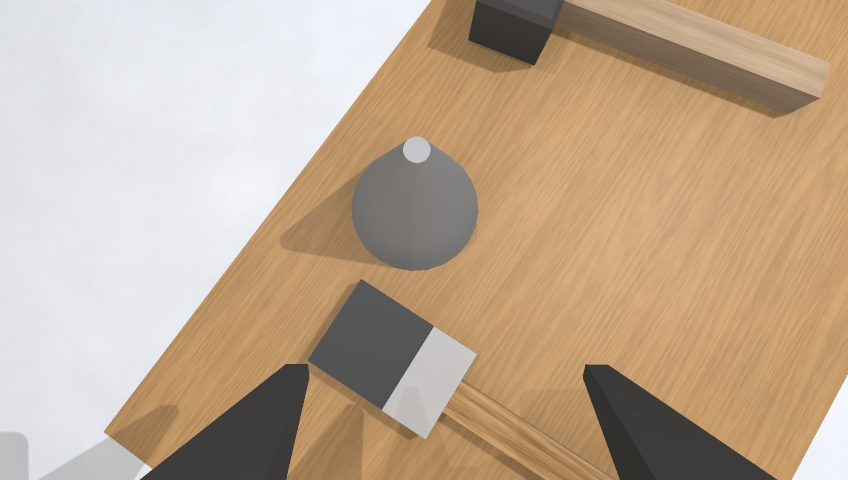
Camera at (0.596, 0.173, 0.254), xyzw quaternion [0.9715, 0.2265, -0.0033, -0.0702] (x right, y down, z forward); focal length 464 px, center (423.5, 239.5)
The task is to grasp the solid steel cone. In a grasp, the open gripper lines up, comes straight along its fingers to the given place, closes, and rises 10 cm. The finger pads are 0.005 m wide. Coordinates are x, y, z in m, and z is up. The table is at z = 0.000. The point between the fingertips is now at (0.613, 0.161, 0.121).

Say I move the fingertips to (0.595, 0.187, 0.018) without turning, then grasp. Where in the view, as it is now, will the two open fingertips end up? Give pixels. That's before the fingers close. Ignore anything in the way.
(346, 277) and (498, 278)

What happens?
The fingers miss it, and close on air.

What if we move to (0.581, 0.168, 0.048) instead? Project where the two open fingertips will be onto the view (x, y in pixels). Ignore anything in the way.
(288, 298) and (463, 299)

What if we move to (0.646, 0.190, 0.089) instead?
(452, 321) and (667, 322)

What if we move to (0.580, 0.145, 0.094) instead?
(217, 356) and (447, 357)
